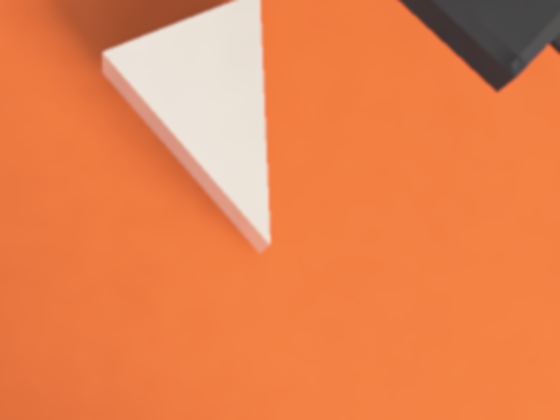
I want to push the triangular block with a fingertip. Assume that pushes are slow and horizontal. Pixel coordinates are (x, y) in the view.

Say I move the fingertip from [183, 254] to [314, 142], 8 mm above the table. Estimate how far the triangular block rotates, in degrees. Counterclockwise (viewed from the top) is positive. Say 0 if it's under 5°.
55
